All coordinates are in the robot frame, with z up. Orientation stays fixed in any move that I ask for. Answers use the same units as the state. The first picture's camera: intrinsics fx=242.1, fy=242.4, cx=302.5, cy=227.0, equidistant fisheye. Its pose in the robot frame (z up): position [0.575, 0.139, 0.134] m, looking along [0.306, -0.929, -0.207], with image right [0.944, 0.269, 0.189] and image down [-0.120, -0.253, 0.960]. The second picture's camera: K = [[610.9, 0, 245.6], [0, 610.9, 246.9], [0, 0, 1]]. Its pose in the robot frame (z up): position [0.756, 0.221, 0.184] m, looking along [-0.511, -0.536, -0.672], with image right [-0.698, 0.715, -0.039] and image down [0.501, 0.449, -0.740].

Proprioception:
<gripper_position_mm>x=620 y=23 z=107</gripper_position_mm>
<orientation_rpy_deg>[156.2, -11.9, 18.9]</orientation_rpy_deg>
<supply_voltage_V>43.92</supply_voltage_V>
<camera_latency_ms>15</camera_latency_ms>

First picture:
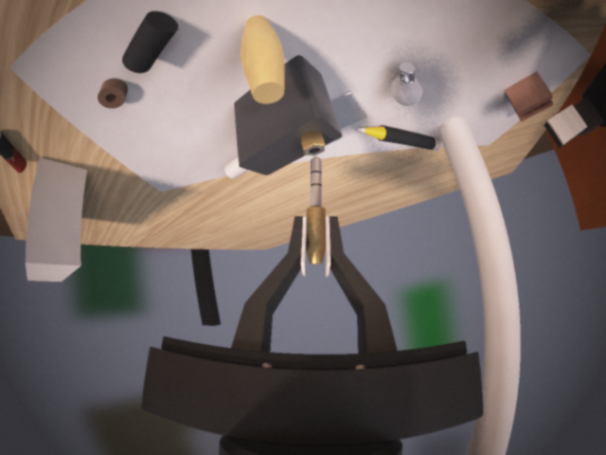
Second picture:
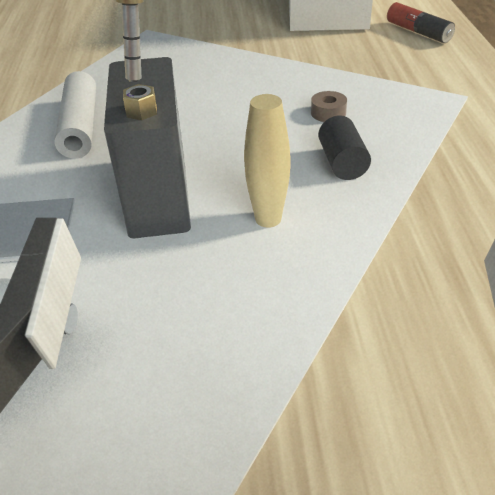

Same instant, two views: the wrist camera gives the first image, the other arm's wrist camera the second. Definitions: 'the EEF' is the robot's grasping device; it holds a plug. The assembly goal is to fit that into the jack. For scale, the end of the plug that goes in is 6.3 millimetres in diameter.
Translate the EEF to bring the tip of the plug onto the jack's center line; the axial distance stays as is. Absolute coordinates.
x=620 y=24 z=107
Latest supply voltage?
43.92 V
